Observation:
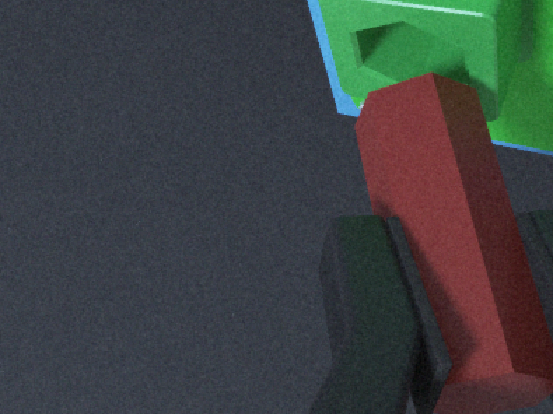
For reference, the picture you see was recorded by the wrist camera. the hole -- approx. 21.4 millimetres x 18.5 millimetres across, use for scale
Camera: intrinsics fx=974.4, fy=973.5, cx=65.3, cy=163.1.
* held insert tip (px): [413, 108]
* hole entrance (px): [409, 60]
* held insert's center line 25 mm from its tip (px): [446, 235]
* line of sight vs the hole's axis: 58°
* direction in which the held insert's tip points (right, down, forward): [-0.02, -0.85, 0.52]
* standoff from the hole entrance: 8.0 mm
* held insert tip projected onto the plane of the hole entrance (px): [427, 70]
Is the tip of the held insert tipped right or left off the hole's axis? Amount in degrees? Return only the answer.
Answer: 28° left
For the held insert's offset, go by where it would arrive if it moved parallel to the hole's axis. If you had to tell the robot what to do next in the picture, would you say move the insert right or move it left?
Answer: I'd say move it left.
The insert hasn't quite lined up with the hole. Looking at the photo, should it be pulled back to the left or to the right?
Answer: It should be pulled back to the left.
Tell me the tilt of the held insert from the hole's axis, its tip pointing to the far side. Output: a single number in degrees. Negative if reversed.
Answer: +8
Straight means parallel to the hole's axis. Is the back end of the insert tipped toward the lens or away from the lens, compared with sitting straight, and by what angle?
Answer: Toward the lens, 8°
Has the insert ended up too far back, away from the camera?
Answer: Yes
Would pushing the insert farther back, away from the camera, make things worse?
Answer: Yes
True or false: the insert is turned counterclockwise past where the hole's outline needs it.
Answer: False
